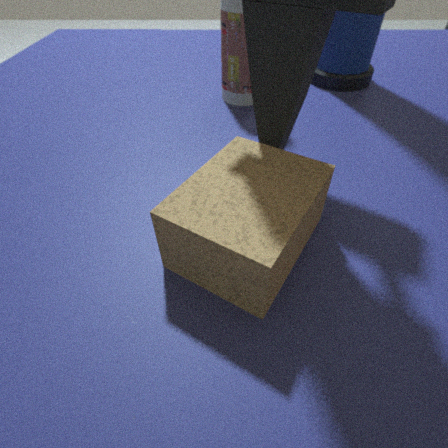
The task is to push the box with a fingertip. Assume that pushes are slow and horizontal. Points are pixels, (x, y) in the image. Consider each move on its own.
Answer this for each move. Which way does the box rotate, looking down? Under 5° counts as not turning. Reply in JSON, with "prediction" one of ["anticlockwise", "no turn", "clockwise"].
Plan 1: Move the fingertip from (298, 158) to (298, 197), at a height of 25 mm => {"prediction": "clockwise"}
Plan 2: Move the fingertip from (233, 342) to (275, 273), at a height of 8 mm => {"prediction": "anticlockwise"}
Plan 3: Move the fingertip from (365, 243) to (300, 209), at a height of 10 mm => {"prediction": "anticlockwise"}
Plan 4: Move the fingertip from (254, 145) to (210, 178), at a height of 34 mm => {"prediction": "anticlockwise"}
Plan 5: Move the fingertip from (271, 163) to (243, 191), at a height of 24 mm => {"prediction": "anticlockwise"}
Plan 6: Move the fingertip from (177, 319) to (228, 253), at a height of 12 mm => {"prediction": "no turn"}
